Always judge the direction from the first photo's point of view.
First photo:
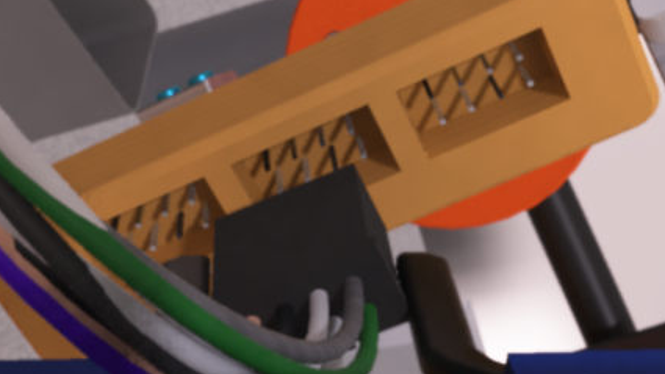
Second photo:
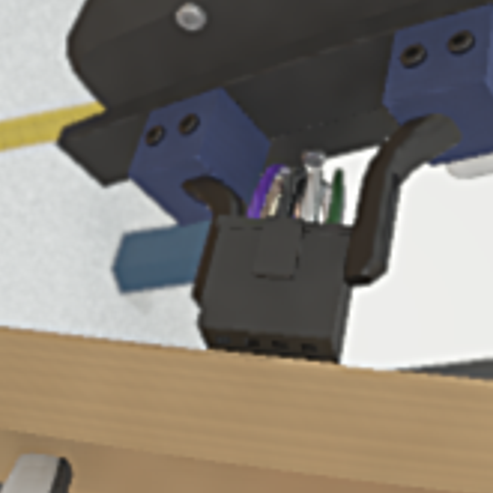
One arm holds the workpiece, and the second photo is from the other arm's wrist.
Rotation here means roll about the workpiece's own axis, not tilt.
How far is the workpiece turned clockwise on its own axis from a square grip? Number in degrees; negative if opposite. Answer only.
-25
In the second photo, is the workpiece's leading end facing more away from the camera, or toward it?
Toward
